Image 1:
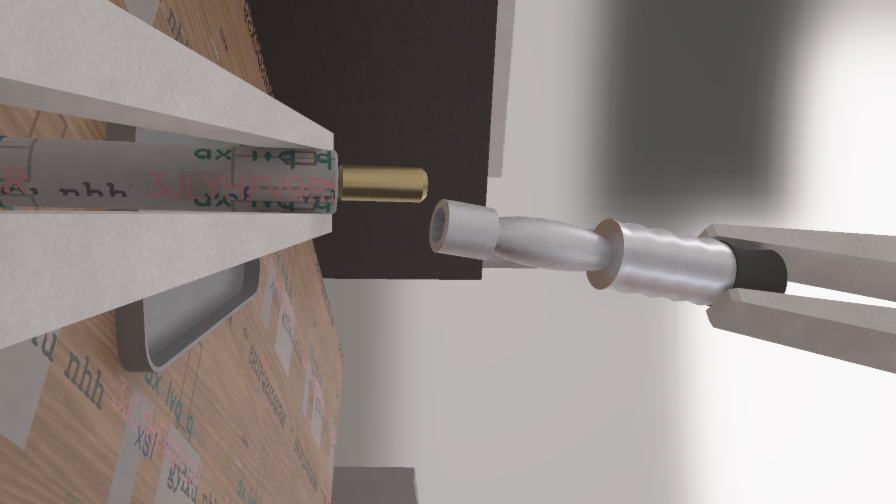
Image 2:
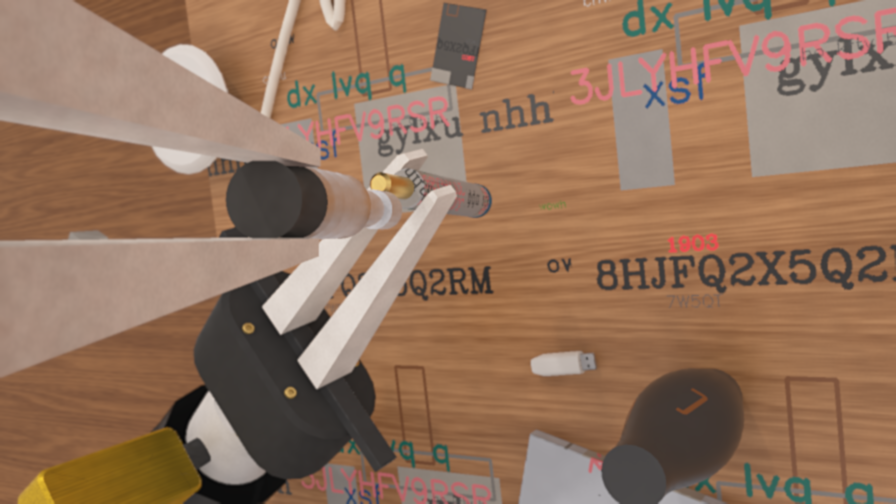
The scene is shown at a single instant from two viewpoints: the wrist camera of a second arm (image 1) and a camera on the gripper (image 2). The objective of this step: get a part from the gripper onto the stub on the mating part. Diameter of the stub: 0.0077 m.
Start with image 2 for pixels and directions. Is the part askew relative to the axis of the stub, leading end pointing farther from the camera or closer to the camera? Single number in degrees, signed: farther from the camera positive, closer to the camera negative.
11
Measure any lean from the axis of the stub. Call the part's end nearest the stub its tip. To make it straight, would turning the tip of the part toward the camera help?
Yes
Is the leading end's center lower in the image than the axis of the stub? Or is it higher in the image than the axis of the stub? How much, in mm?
8.1 mm lower
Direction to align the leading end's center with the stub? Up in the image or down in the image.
up
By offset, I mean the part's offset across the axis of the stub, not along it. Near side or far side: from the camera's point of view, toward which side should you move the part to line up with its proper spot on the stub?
Far side
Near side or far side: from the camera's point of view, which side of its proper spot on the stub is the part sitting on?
Near side
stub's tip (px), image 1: (425, 185)
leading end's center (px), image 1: (438, 225)
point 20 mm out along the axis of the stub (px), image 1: (512, 187)
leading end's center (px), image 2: (384, 210)
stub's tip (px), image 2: (378, 183)
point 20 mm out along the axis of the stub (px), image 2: (347, 178)
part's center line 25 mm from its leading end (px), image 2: (359, 208)
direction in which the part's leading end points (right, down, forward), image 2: [0.20, -0.03, 0.98]
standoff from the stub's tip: 2.5 mm
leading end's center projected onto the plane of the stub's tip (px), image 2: (387, 210)
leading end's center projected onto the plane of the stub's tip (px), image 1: (427, 225)
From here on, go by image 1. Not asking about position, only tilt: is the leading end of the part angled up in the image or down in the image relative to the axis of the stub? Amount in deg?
8° up
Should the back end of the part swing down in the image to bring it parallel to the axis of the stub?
no
